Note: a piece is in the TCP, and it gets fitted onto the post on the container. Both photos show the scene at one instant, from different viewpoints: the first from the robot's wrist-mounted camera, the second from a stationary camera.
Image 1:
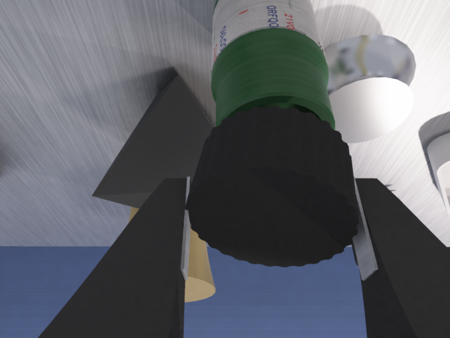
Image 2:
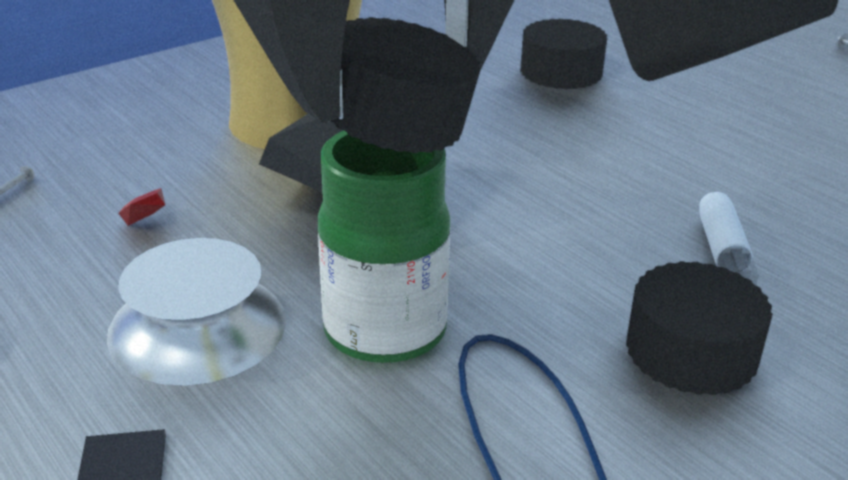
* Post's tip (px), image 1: (274, 137)
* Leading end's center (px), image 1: (273, 165)
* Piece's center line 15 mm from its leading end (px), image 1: (270, 202)
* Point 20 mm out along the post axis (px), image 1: (279, 186)
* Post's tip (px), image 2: (383, 150)
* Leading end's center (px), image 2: (391, 114)
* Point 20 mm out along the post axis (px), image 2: (383, 95)
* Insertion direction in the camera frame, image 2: [-0.02, 0.84, 0.55]
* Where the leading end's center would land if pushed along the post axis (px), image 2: (391, 151)
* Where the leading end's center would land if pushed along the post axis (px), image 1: (270, 133)
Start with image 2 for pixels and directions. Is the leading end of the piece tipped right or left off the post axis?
Left
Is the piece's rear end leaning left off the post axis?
No
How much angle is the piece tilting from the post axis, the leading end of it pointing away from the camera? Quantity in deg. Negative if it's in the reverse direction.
0.9
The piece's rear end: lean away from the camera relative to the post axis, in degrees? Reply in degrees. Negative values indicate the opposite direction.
-0.9
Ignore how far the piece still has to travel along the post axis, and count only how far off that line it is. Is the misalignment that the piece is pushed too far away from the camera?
No
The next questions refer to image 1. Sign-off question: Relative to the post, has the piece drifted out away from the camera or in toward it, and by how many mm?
In toward the camera, 3 mm
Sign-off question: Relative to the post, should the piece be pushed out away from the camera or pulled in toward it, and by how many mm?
Out away from the camera, 3 mm
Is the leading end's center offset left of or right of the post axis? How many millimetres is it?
1 mm left
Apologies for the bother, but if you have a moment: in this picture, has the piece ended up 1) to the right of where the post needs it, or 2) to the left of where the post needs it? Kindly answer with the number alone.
2
